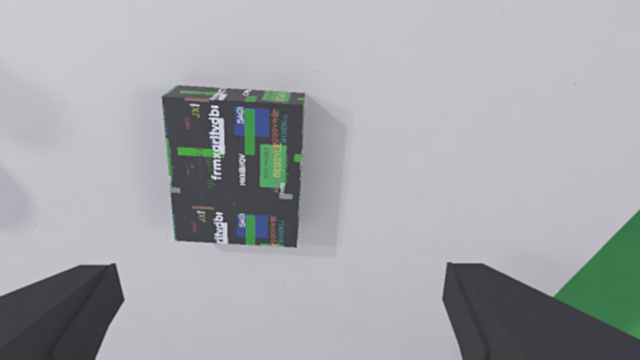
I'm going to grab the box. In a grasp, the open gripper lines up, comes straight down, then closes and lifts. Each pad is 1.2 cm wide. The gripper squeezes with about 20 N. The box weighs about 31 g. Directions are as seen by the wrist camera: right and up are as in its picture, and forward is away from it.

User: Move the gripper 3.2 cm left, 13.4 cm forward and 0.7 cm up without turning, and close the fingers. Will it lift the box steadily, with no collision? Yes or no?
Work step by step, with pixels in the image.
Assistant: Open fingertips: (170, 214) and (320, 213)
Their height above the table: 1.0 cm
Way in: clear.
The fingers overlap it by 1.4 cm from their tips.
Width at the pads: 6.6 cm
Once gripped, the pads press on it head-on.
Weight: about 31 g
Center of mass: (238, 168), 2.9 cm horizontally from the middle of where it's gripped
The pads can hold that.
Answer: Yes

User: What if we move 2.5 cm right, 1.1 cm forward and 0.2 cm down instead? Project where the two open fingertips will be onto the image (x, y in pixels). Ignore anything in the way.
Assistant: (224, 281) and (521, 280)
